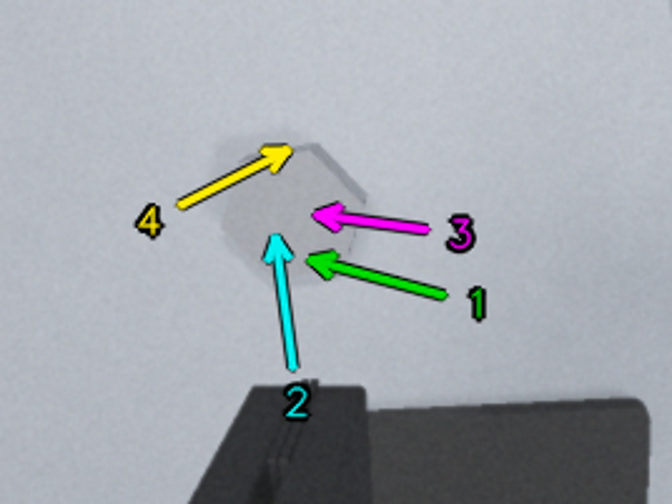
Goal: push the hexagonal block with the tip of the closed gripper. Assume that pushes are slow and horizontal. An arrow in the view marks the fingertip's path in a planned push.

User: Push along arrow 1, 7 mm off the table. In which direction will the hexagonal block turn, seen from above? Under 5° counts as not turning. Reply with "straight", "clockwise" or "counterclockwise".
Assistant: clockwise
